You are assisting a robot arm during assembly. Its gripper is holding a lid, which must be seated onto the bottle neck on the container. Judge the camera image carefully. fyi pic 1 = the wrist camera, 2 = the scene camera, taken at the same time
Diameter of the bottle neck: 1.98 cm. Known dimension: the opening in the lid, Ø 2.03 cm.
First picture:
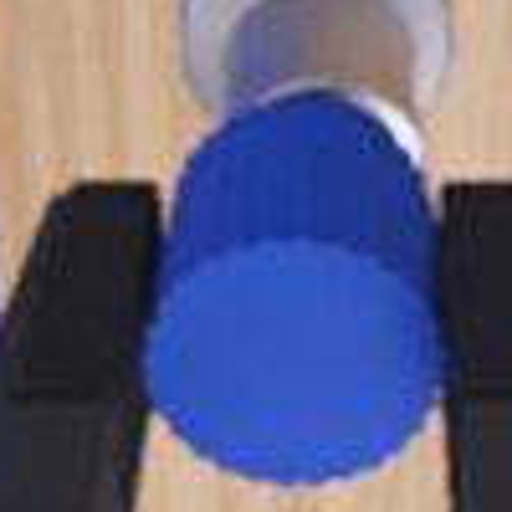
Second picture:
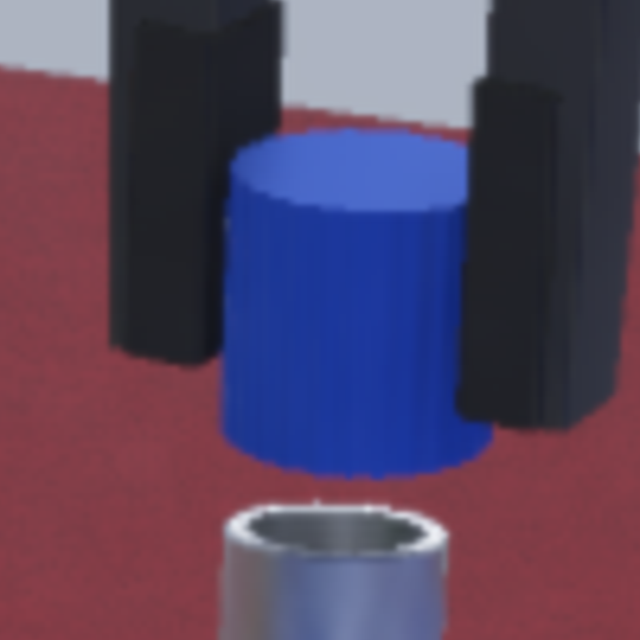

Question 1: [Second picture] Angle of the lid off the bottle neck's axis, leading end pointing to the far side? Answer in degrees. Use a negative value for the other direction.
7

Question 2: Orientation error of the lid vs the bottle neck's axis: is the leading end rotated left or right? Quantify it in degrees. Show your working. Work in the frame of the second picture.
Leading end at (356, 431)
20 mm back along its center line: (366, 213)
If it were straight, that would be at (368, 206)
The difference has a component of 1.6 px left
At about 11.49 px/mm, that's 1.6 / 11.49 = 0.1 mm
Its tail end leans asin(0.1 / 20) = 0° that way
Answer: 0°

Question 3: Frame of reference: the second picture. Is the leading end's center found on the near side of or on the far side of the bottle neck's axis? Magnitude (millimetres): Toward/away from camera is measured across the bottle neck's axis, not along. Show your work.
The second picture: leading end at (356, 431), bottle neck at (336, 529)
The first picture: leading end at (302, 214), bottle neck at (323, 169)
Let g be the gap along the axis, d the offset away from the second picture's camera, and s the offset to the right in the second picture
s ≈ 1.2 mm
In the second picture it looks 8.6 mm out along the axis: 0.97 g + 0.24 d = 8.6
In the first picture it looks 4.1 mm out along the axis: 0.58 g + 0.75 d + 0.31 s = 4.1
Solving: g = 9.4 mm, d = -2.3 mm
Answer: 2.3 mm to the near side
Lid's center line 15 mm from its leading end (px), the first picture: (297, 306)
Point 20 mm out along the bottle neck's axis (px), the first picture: (329, 303)
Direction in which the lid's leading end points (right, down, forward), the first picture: [0.00, -0.48, 0.88]
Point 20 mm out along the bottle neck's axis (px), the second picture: (348, 306)
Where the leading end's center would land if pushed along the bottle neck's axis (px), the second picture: (350, 536)
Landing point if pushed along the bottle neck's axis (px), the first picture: (301, 155)

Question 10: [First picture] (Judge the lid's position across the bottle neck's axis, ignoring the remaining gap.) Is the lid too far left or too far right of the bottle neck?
left
